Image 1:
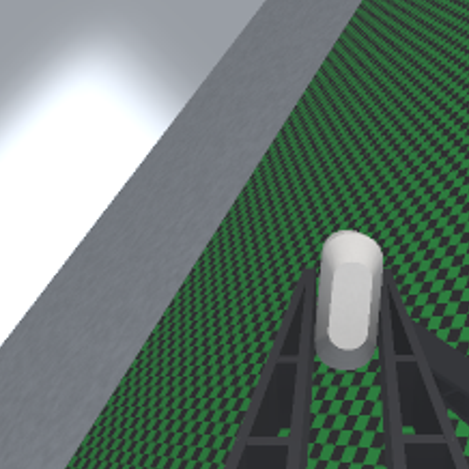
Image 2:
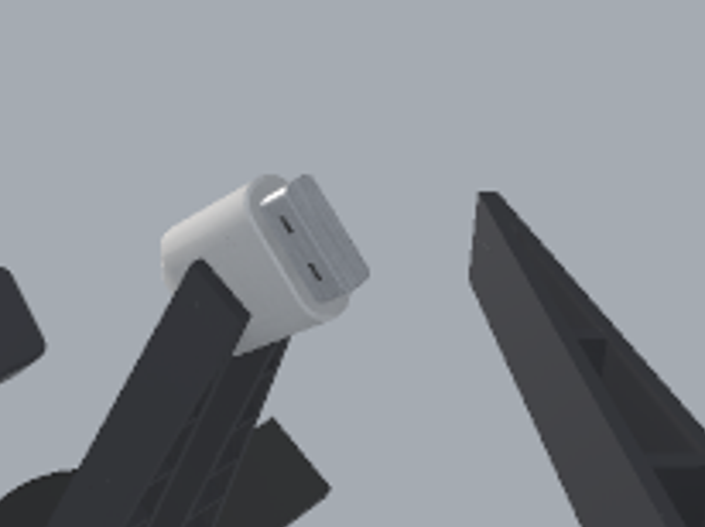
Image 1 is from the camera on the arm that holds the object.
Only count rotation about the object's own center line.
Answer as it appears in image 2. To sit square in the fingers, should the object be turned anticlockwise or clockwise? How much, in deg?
clockwise, 5°

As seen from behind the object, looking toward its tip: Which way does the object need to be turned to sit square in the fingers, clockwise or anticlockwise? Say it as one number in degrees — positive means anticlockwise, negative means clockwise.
5
